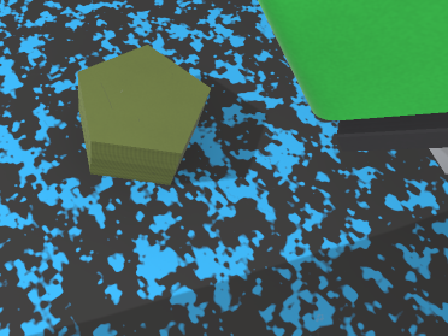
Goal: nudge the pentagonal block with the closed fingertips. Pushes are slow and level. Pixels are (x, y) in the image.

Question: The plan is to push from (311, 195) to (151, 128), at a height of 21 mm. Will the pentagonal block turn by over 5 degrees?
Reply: Yes
